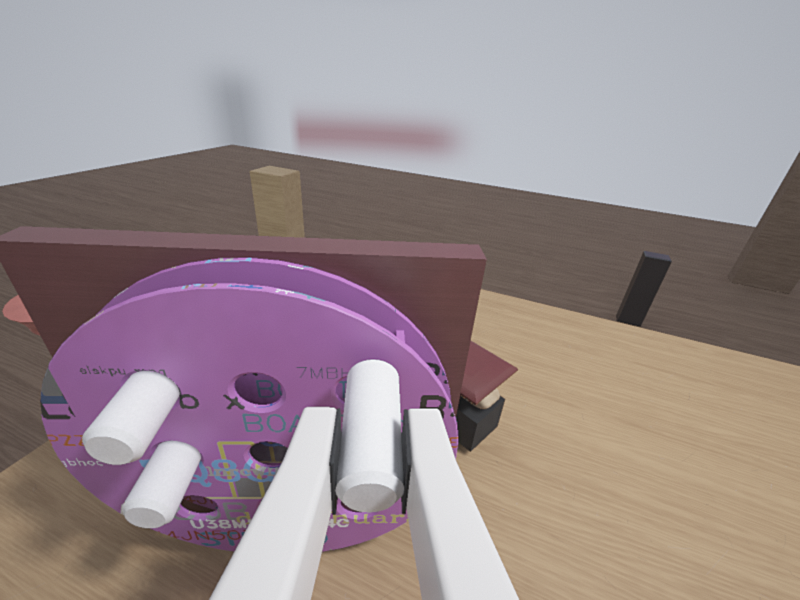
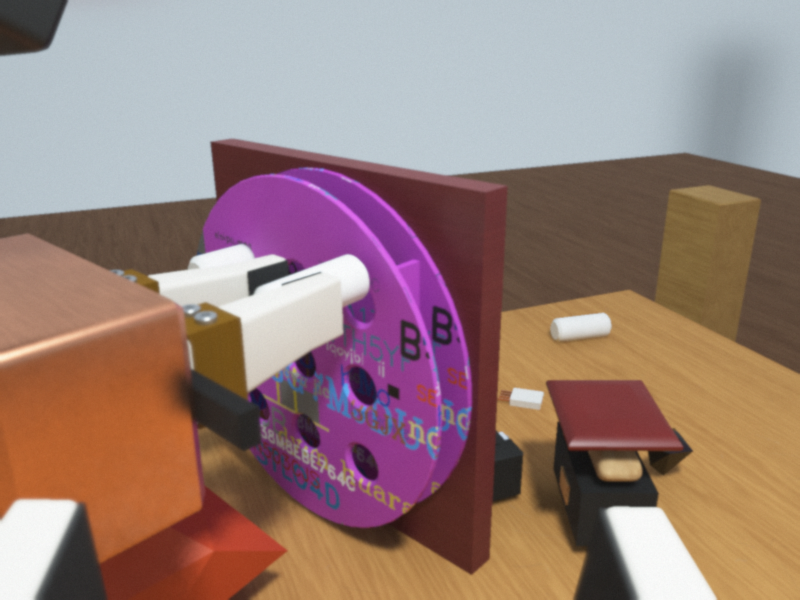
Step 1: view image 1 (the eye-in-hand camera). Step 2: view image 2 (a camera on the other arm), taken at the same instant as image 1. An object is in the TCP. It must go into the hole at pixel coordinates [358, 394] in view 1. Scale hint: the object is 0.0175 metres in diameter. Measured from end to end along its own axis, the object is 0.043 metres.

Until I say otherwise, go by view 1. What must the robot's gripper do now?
Tilt the object's back end 2° closer to the camera, pivoting on its tip. Shift the object 5 mm left and 14 mm farther from the camera. Then slide it straight in.
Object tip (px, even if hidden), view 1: (373, 374)
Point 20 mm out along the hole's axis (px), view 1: (355, 439)
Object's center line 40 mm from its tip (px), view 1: (370, 486)
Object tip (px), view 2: (356, 276)
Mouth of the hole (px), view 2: (356, 303)
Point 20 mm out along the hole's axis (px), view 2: (317, 318)
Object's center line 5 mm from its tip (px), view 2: (346, 279)
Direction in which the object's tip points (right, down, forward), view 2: [0.68, -0.31, 0.67]
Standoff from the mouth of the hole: 4 mm
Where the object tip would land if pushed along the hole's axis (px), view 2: (364, 273)
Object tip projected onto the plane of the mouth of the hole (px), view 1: (373, 366)
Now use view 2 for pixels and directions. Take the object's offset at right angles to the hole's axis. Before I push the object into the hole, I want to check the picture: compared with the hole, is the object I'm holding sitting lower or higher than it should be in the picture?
higher
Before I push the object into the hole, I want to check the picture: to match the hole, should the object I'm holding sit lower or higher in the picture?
lower
